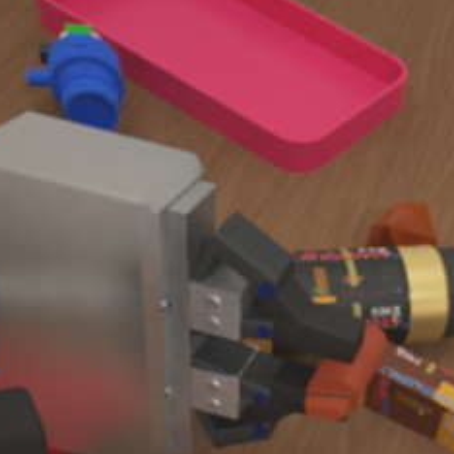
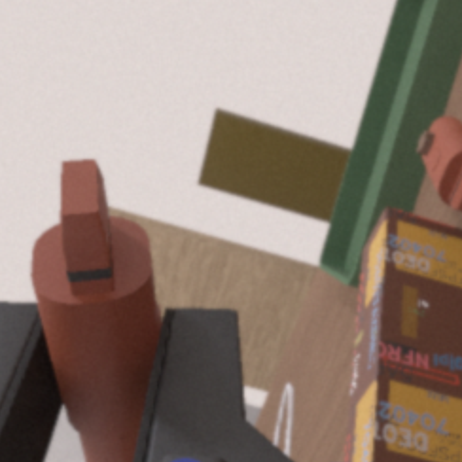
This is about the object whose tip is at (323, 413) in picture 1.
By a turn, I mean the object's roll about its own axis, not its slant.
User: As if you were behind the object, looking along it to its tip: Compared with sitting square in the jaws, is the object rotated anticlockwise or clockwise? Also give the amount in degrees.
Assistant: 12.8° clockwise

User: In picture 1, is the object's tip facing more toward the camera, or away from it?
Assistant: toward

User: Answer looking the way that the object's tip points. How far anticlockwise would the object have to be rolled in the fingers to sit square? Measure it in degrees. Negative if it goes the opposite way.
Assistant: 12.8

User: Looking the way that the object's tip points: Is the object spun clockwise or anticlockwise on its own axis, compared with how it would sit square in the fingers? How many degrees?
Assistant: 12.8° clockwise

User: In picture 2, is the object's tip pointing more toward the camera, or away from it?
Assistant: toward
